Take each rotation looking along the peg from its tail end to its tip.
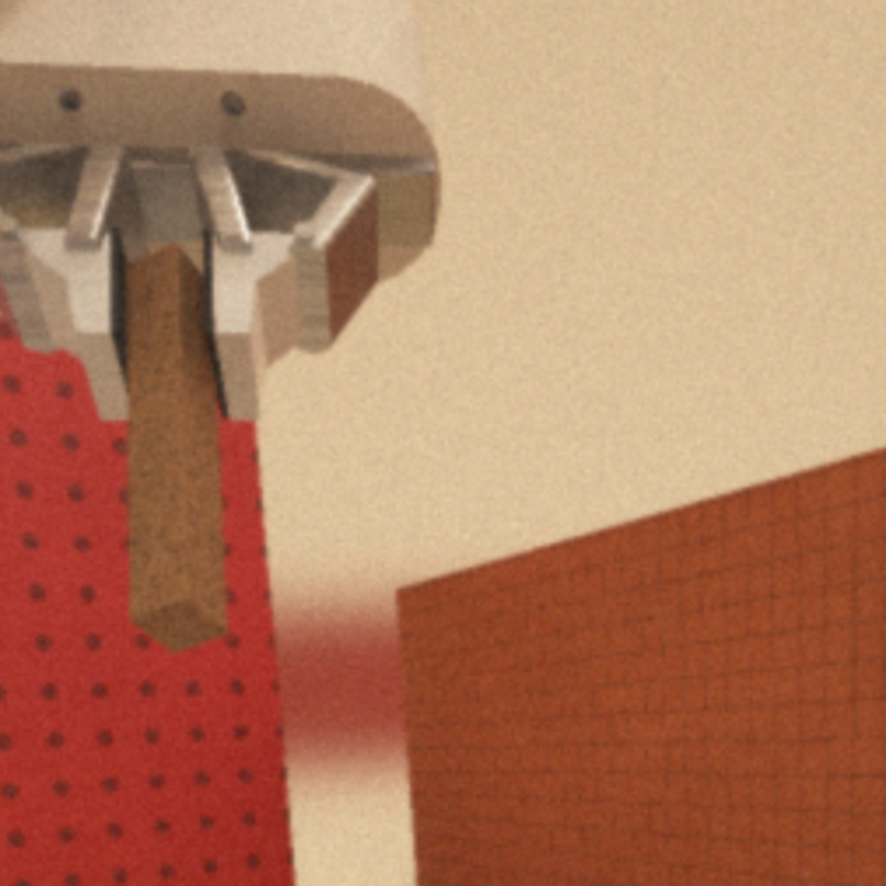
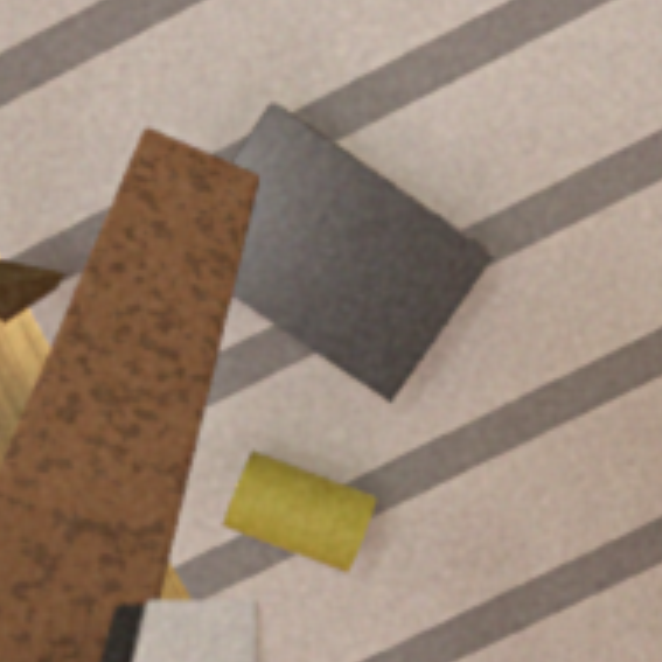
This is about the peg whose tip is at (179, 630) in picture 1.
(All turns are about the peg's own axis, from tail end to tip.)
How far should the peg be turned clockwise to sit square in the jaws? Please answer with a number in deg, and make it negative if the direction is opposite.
-28
